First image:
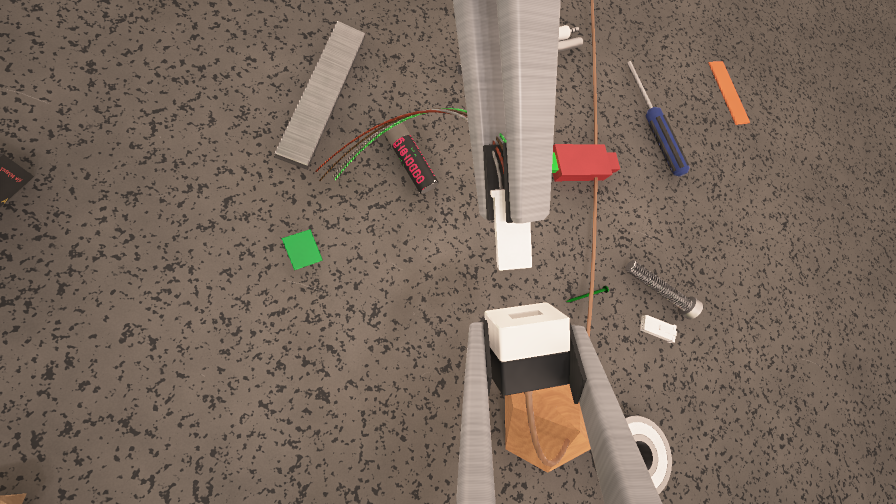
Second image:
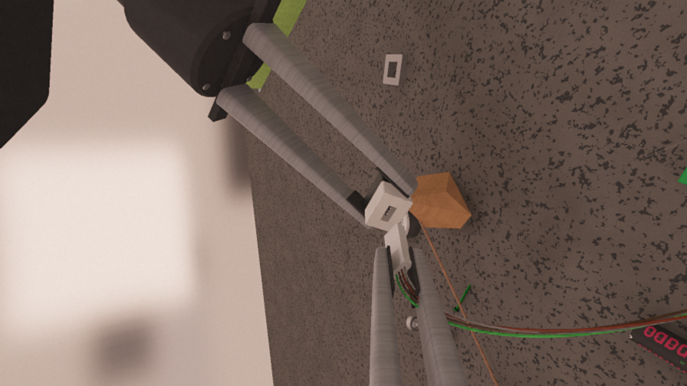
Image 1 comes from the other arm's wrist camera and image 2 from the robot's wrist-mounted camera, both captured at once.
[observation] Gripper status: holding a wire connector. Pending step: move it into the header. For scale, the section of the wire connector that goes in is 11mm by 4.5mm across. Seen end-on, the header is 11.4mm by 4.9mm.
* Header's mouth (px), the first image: (525, 314)
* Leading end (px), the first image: (514, 267)
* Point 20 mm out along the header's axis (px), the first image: (523, 257)
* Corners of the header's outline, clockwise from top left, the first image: (507, 314), (538, 309), (543, 314), (512, 318)
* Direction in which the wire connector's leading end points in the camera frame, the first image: [0.08, 0.98, 0.20]
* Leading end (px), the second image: (394, 230)
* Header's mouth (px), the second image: (388, 214)
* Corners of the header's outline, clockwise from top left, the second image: (389, 205), (397, 208), (387, 222), (380, 219)
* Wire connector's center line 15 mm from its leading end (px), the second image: (397, 252)
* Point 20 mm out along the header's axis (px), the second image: (391, 239)
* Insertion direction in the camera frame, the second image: [0.02, -0.60, 0.80]
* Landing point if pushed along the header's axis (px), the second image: (391, 209)
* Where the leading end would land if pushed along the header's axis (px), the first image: (516, 315)
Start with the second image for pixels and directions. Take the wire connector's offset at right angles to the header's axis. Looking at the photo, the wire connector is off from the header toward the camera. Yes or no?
Yes
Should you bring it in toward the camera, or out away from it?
Out away from it
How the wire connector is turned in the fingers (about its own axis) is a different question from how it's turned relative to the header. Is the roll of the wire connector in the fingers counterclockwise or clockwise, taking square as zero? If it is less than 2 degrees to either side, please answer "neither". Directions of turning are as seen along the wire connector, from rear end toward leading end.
Clockwise
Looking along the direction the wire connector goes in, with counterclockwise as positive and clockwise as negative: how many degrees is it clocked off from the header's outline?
-10°
